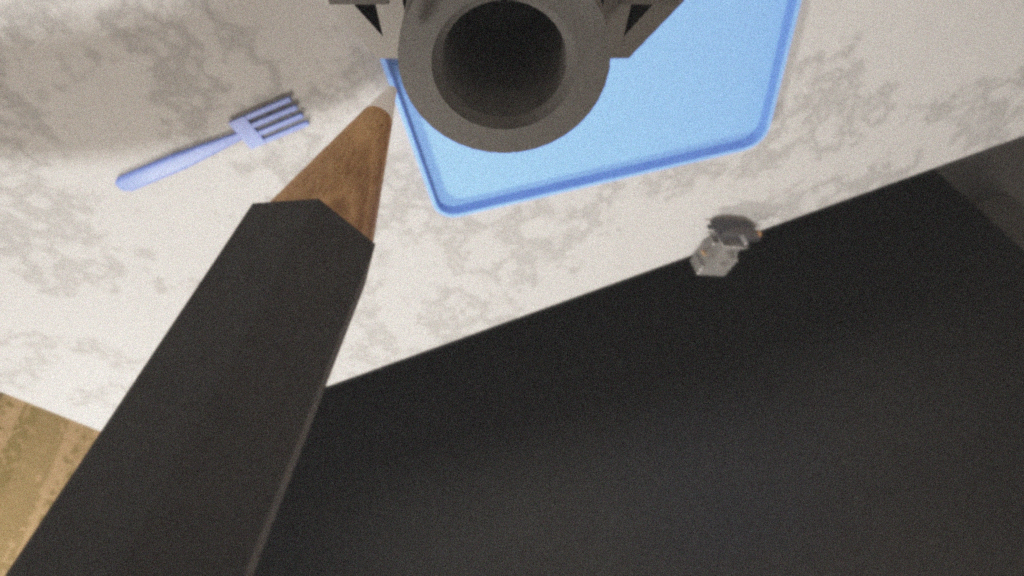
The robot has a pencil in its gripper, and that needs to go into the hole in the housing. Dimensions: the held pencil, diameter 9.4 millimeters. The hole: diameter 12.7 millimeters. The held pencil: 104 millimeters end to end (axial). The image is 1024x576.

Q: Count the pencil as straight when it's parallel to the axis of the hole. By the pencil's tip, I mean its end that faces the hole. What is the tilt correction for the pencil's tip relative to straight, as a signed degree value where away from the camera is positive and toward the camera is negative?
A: -4°
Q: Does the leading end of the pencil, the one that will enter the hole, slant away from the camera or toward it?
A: away
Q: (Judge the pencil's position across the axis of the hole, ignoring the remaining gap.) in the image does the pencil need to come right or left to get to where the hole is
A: right
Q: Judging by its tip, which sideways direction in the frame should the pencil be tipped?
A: Left
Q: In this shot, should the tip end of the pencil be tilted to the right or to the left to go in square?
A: It should be tilted to the left.
